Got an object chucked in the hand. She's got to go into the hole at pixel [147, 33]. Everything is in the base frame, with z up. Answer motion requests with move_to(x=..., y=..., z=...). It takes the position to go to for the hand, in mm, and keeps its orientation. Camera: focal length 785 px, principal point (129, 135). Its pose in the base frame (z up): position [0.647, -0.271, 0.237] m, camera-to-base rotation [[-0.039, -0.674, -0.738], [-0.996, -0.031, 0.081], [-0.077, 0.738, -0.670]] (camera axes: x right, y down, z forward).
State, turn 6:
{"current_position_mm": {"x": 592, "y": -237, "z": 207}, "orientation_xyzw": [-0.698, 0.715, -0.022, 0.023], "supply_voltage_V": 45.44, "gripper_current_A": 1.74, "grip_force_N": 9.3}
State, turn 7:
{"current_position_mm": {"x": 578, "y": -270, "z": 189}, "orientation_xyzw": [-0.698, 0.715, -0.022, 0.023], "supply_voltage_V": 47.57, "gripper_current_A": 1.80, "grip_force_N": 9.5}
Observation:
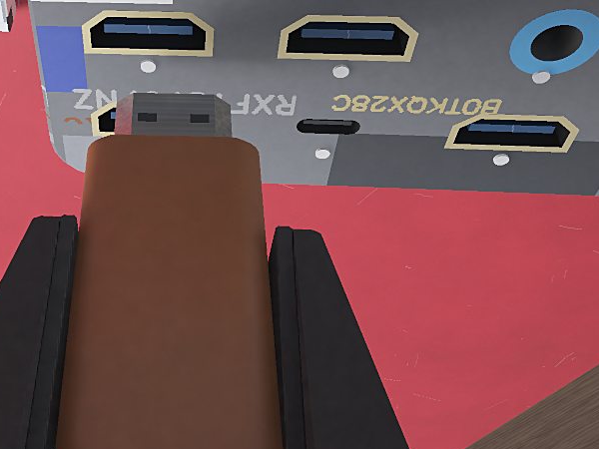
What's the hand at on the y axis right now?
-270

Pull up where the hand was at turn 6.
{"x": 592, "y": -237, "z": 207}
